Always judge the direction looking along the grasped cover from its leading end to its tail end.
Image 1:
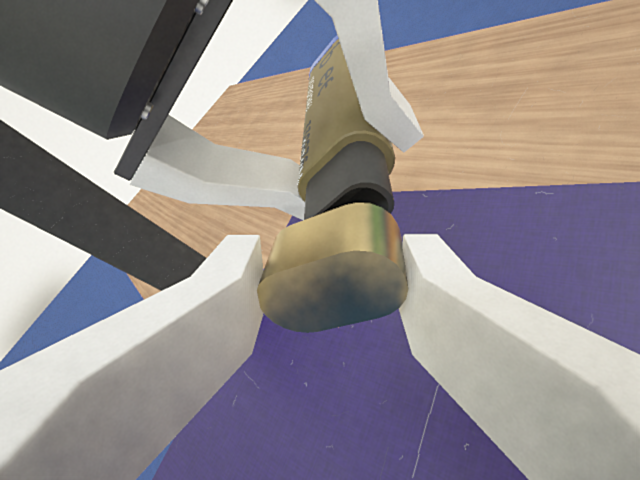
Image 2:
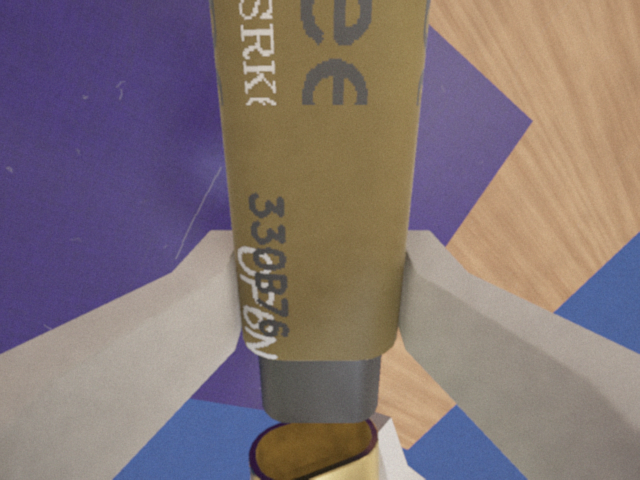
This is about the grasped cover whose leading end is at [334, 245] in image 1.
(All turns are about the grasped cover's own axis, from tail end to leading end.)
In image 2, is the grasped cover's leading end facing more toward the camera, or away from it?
toward
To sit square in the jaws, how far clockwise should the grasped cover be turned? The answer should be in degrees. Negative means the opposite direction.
-25
